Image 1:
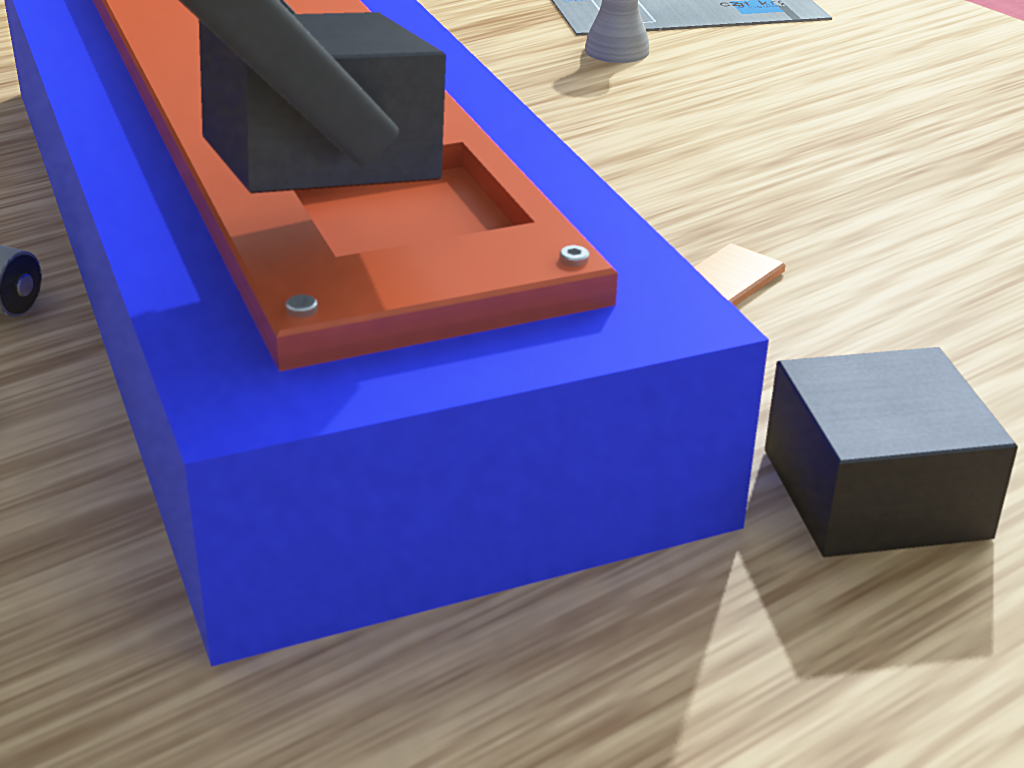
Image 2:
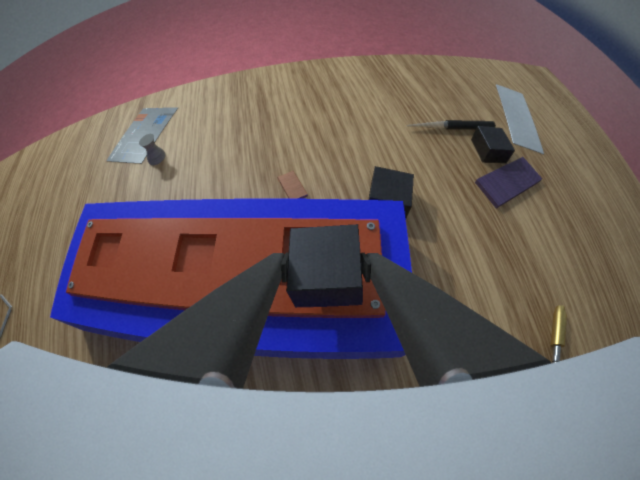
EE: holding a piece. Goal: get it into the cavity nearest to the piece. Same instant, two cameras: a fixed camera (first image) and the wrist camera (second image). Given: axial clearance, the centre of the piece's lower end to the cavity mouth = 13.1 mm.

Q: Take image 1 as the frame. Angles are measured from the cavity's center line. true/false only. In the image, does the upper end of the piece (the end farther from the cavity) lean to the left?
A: false
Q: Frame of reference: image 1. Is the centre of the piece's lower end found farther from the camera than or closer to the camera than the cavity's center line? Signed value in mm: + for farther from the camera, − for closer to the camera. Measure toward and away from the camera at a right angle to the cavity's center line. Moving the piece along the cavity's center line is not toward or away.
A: -12.3
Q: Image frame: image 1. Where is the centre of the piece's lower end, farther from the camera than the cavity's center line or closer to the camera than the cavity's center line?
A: Closer
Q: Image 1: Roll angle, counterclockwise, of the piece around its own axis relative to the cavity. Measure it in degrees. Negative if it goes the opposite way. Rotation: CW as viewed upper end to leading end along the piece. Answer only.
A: 1
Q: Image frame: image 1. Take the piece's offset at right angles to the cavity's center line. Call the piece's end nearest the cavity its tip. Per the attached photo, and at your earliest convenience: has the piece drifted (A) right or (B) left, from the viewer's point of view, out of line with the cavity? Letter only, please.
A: B
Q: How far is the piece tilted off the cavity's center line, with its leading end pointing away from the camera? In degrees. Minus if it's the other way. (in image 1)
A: -8
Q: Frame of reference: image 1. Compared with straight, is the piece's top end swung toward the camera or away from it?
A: The top end is swung away from the camera.
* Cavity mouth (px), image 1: (403, 195)
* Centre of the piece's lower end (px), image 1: (318, 159)
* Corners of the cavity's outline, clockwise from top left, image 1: (280, 169), (462, 141), (535, 222), (335, 257)
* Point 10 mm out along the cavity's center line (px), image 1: (402, 143)
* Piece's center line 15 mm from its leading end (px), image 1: (318, 69)
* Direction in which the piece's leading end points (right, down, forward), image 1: [-0.06, 0.91, 0.42]
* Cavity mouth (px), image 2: (314, 255)
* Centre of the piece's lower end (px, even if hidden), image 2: (328, 276)
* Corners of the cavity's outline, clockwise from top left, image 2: (283, 226), (345, 227), (347, 286), (279, 285)
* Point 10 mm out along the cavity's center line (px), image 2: (313, 247)
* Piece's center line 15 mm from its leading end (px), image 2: (325, 262)
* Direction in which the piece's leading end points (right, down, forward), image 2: [0.12, 0.54, 0.83]
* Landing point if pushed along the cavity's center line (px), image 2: (327, 285)
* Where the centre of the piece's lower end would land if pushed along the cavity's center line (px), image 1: (322, 229)
